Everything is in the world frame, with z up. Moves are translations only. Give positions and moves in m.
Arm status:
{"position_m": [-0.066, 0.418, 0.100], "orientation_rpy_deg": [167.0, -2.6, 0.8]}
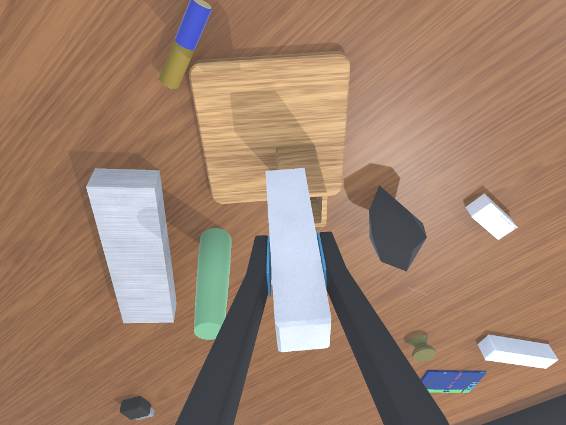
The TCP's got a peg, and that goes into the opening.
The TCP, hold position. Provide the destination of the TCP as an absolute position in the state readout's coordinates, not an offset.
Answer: [-0.066, 0.418, 0.100]

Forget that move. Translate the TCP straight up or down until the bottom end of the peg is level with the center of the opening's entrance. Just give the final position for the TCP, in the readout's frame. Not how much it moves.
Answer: [-0.066, 0.418, 0.092]

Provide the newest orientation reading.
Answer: [167.0, -2.6, 0.8]
